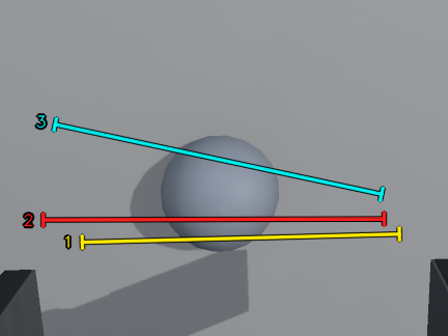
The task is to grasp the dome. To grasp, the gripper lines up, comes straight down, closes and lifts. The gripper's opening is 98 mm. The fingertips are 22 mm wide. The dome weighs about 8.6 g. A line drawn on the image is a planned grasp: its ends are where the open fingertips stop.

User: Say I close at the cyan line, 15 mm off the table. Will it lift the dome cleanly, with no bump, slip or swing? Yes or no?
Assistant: No
